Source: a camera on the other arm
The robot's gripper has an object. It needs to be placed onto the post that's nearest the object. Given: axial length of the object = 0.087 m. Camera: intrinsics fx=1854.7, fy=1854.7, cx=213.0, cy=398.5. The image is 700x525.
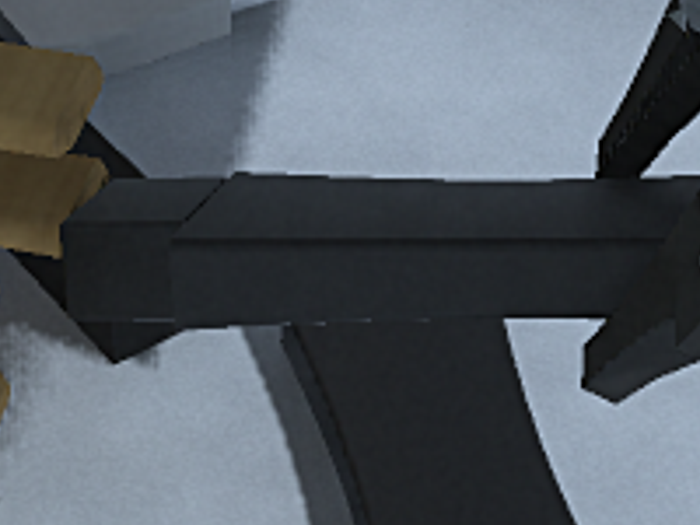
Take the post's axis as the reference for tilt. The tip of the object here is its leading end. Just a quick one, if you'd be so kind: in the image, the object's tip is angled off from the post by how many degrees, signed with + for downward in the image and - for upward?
+9.6°

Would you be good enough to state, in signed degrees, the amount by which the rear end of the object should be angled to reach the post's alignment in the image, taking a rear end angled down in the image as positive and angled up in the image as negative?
+9.6°

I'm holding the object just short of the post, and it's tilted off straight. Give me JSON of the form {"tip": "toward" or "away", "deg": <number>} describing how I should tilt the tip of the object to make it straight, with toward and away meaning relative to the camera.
{"tip": "toward", "deg": 3.3}

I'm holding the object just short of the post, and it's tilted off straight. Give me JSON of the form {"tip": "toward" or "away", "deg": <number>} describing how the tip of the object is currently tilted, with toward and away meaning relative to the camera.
{"tip": "away", "deg": 3.3}

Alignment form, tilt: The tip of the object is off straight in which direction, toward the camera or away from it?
The tip is off straight by 3.3° away from the camera.

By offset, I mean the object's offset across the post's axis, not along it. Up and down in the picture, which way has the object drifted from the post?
Down

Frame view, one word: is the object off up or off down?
down

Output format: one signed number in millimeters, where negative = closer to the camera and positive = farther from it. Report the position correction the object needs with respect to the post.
2.4

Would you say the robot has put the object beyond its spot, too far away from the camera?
No

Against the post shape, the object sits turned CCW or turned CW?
CW

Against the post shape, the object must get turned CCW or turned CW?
CCW

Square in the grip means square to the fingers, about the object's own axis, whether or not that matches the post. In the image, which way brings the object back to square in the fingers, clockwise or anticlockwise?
anticlockwise

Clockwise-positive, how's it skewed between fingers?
+25.1°

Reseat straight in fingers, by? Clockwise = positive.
-25.1°
